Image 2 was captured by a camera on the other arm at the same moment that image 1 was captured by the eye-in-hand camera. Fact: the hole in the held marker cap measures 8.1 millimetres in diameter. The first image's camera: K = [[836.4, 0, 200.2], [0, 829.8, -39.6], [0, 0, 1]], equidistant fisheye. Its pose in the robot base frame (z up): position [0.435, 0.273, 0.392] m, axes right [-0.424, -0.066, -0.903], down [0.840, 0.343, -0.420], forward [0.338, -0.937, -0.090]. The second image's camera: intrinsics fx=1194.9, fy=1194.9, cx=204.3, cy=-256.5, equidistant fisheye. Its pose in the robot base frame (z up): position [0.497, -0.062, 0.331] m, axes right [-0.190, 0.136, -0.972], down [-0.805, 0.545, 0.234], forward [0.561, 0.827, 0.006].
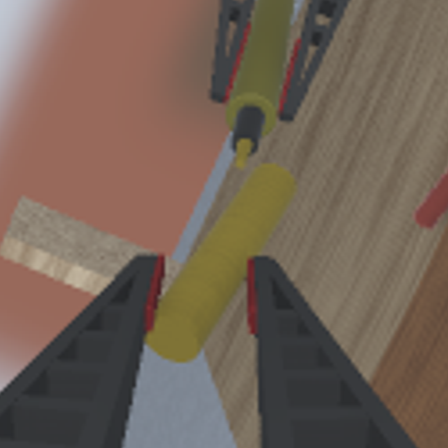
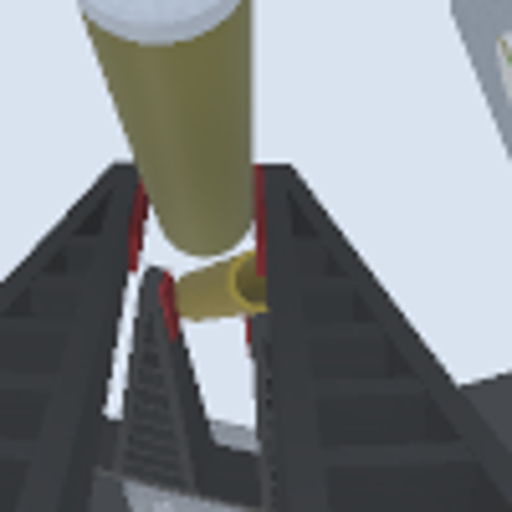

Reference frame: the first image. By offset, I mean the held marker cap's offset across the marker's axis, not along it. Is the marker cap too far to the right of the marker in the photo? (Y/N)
Y

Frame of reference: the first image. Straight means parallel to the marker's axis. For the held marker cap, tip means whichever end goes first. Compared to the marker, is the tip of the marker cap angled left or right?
Right.

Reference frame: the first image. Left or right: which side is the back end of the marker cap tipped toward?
Left

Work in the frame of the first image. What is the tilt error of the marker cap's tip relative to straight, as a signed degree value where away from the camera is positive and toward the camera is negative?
-3°

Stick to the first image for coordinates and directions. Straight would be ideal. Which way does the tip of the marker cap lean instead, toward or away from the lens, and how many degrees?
Toward the lens, 3°

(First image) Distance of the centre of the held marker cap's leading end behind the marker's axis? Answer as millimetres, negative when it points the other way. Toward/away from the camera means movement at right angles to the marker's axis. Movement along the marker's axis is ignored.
-3.4

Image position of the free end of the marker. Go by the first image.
[240, 164]

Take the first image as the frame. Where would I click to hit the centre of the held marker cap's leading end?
[273, 183]

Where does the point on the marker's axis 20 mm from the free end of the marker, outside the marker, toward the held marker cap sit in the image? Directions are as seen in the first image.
[228, 215]

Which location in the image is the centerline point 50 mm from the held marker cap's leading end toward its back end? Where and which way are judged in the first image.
[170, 338]

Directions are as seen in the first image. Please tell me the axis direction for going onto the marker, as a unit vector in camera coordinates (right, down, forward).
[0.16, -0.30, 0.94]

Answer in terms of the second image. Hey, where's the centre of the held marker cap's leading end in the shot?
[259, 280]

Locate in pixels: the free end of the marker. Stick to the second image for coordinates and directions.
[210, 242]

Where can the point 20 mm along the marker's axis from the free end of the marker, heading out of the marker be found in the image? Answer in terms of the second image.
[214, 263]

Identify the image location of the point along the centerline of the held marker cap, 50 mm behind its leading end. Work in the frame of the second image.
[197, 296]

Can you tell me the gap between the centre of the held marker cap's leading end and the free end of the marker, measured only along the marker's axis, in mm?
10.8 mm

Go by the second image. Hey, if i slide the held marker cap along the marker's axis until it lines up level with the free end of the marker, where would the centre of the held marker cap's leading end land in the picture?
[260, 269]

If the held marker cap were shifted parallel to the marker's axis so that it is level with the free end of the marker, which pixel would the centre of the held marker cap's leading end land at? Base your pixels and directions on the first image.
[277, 157]

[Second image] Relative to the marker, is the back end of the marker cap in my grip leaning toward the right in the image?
No

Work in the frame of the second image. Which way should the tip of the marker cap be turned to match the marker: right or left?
Left
